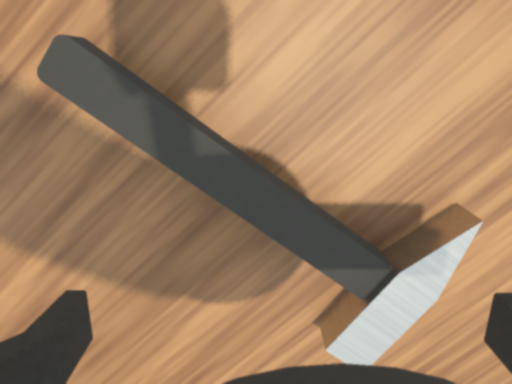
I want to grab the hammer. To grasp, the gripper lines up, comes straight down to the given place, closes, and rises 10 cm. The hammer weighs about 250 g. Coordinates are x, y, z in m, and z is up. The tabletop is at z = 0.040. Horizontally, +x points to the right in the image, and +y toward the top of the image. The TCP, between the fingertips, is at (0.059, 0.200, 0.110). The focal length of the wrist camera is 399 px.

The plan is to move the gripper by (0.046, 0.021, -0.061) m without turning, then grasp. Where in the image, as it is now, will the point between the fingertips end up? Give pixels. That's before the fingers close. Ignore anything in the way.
(393, 179)

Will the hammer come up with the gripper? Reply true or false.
false

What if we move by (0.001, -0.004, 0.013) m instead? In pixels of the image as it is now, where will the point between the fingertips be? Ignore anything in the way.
(296, 361)

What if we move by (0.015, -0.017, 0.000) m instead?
(340, 367)

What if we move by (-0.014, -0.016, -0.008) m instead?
(241, 344)

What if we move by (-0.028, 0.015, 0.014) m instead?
(173, 297)

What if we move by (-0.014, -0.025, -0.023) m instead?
(241, 339)
